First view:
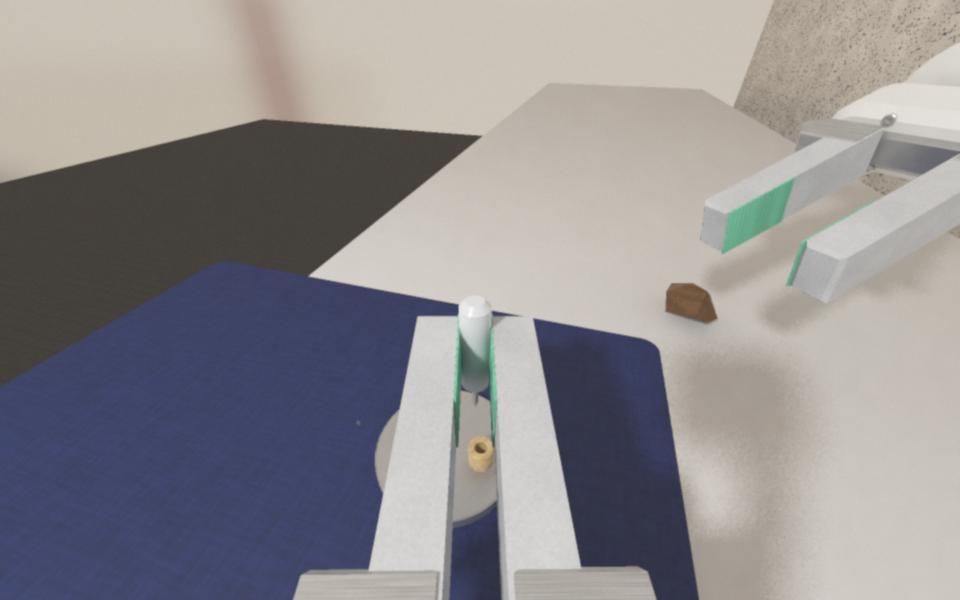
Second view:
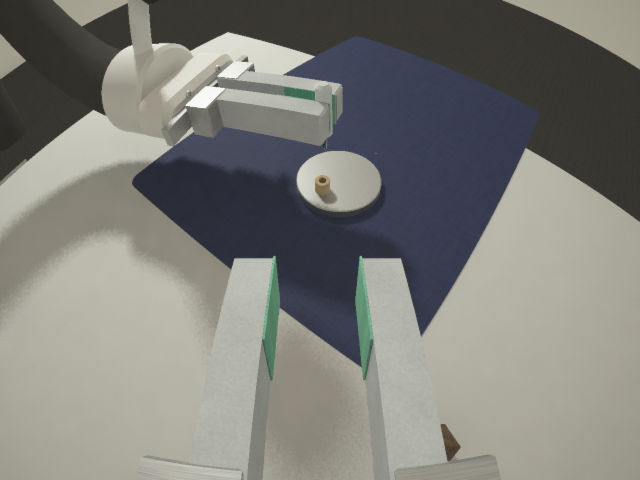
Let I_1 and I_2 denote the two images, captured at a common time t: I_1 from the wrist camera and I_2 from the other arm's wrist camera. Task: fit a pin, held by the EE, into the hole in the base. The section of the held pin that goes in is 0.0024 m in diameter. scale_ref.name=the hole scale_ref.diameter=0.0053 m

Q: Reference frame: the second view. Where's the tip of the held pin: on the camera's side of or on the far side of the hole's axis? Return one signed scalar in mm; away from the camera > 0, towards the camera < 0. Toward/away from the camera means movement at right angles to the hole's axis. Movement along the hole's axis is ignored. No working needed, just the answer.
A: +1.9

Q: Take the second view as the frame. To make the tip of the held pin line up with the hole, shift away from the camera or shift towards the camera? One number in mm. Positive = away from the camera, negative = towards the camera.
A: -1.9

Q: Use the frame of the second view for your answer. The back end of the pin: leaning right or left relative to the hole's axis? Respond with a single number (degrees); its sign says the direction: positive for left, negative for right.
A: +1.3

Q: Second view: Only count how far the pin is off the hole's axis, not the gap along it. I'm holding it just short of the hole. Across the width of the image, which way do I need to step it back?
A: To the left.

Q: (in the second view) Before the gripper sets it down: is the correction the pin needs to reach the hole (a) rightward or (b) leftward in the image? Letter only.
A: b
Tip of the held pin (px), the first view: [475, 406]
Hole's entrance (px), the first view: [481, 447]
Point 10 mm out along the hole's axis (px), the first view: [481, 433]
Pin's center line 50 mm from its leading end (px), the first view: [475, 303]
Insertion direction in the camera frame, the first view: [-0.01, 0.80, 0.60]
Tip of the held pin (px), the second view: [325, 150]
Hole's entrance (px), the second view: [322, 180]
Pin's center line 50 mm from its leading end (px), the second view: [323, 84]
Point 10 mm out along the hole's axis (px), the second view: [322, 169]
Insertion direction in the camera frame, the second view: [0.01, 0.56, 0.83]
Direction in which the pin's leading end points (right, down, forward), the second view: [0.03, 0.57, 0.82]
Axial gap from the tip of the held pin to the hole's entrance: 25.4 mm
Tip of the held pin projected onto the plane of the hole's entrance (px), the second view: [325, 178]
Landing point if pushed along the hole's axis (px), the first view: [475, 444]

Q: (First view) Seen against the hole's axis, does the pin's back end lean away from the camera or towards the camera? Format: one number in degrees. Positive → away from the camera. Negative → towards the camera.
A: -1.4

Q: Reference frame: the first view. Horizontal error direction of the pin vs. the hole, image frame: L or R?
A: L
